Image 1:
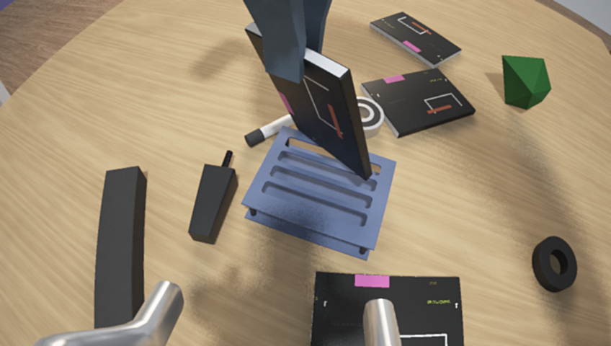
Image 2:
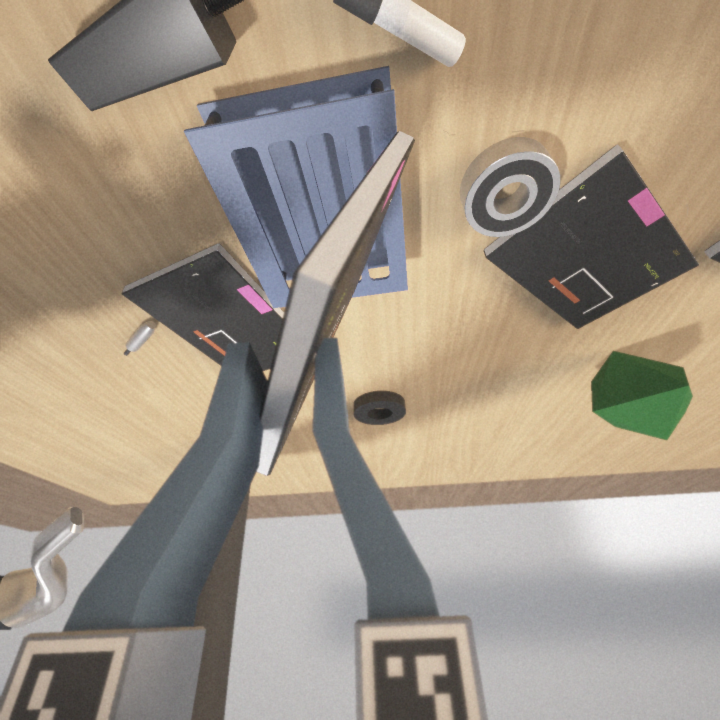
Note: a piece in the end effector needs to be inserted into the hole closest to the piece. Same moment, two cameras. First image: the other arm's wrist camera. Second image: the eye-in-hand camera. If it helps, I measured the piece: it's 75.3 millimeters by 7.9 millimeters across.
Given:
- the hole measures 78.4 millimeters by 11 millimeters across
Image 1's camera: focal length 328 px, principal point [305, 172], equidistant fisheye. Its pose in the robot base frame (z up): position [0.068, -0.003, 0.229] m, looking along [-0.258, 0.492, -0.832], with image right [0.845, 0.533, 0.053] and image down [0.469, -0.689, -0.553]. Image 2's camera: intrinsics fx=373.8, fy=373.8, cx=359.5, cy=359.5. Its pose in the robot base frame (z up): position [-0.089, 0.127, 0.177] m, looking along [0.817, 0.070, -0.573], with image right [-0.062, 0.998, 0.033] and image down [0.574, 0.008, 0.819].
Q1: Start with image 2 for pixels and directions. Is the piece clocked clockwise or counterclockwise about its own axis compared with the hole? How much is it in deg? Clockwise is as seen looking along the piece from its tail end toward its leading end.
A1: clockwise, 27°
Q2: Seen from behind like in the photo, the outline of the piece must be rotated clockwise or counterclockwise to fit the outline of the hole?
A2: counterclockwise
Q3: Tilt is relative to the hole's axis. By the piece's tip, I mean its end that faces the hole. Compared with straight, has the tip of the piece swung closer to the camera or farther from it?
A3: farther
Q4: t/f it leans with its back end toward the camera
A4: true
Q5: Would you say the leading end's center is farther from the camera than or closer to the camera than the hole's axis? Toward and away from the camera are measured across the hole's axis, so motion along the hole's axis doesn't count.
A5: closer
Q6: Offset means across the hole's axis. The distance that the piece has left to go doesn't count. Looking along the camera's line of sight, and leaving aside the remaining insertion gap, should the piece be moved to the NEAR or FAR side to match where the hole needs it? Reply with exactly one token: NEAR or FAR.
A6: FAR
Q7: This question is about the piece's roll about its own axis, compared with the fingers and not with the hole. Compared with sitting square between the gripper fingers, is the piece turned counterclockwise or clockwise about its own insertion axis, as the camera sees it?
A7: Clockwise
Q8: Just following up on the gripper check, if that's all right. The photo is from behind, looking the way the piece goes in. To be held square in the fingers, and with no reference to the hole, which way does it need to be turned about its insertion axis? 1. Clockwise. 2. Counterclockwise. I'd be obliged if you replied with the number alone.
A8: 2
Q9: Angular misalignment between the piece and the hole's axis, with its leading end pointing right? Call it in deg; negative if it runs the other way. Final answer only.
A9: +14
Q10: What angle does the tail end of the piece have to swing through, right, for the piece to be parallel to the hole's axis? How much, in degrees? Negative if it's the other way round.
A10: +14
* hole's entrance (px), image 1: [332, 155]
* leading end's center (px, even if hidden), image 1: [332, 150]
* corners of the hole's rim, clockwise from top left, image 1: [289, 135], [381, 165], [378, 176], [283, 145]
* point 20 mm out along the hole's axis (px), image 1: [336, 139]
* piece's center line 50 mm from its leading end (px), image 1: [318, 112]
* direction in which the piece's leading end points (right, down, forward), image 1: [0.26, 0.42, 0.87]
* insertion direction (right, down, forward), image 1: [-0.05, 0.55, 0.83]
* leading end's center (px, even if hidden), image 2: [372, 223]
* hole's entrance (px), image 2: [370, 217]
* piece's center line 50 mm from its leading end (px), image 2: [343, 278]
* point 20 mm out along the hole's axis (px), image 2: [373, 245]
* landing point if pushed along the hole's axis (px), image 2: [372, 215]
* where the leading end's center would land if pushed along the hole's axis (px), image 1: [332, 154]
